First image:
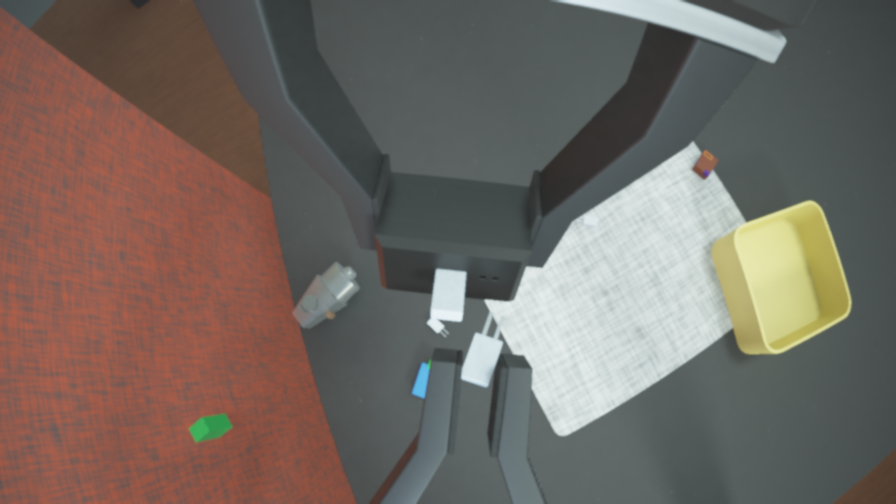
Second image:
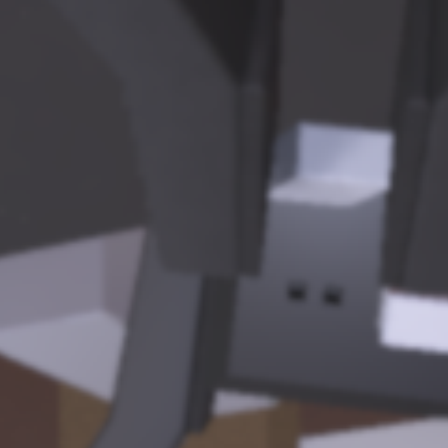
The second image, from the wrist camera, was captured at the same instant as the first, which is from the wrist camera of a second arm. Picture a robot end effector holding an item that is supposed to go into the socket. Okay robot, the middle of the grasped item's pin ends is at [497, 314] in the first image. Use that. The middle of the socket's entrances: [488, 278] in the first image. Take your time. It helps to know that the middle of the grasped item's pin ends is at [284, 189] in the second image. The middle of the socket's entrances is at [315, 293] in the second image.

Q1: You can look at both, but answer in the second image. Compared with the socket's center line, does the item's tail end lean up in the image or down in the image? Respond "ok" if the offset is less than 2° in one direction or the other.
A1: Up
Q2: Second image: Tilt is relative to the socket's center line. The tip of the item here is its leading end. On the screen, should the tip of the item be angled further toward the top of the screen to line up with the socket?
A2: Yes
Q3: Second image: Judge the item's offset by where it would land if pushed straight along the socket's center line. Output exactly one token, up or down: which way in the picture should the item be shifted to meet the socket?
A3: down
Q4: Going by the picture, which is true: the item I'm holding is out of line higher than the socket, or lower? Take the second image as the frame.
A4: higher
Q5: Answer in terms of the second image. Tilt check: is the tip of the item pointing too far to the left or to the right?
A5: left
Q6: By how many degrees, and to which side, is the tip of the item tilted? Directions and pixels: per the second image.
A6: 16° to the left
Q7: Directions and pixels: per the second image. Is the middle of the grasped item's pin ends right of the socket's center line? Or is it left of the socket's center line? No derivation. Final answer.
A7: Left
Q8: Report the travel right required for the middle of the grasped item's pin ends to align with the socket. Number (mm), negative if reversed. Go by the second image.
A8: +2.8
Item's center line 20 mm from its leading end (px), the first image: [474, 379]
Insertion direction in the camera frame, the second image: [0.03, -0.10, 0.99]
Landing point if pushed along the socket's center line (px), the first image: [497, 298]
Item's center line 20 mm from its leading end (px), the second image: [344, 155]
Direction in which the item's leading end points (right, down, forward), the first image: [0.35, -0.85, 0.40]
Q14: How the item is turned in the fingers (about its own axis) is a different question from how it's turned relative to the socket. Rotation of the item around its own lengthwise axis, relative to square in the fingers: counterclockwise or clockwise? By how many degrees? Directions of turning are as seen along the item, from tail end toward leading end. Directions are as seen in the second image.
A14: Counterclockwise, 2°
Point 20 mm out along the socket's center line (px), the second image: [312, 320]
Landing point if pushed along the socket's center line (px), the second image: [286, 186]
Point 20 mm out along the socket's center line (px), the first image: [485, 344]
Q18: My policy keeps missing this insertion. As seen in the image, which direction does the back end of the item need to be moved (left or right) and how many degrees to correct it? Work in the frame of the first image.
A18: Right, 16 degrees
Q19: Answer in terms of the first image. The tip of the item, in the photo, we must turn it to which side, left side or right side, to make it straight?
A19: left
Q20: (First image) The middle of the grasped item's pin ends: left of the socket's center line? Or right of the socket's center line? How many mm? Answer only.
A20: Right, 2.8 mm
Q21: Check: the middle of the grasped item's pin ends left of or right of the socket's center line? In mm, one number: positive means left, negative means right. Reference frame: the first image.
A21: -2.8
